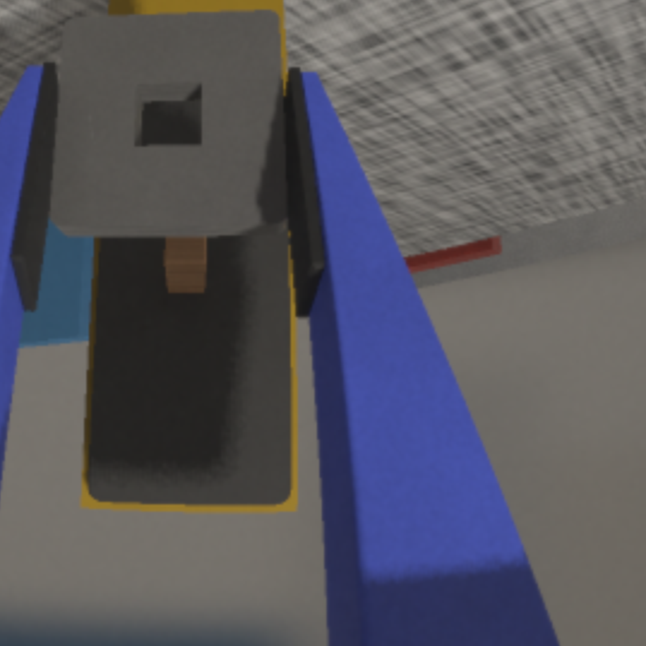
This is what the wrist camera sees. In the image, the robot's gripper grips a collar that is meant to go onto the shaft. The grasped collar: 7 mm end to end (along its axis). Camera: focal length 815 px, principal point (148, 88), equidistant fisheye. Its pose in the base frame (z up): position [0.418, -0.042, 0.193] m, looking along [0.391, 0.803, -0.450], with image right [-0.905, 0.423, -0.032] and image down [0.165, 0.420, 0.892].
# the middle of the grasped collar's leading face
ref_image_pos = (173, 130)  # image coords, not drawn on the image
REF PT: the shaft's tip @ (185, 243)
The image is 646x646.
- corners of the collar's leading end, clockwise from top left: (73, 37), (278, 29), (286, 235), (59, 236)
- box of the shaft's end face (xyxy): [167, 226, 203, 260]
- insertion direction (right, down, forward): [0.05, 0.45, 0.89]
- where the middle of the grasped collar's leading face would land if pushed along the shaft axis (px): (179, 244)
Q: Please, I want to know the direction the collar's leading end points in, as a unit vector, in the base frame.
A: [0.30, 0.95, -0.05]
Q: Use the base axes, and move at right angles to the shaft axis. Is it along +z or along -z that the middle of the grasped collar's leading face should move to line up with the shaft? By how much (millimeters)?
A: 0.4 mm -z
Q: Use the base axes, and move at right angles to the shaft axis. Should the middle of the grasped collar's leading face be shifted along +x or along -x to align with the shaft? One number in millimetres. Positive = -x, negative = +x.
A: 1.6
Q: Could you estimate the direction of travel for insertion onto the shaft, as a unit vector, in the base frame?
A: [0.38, 0.93, 0.00]
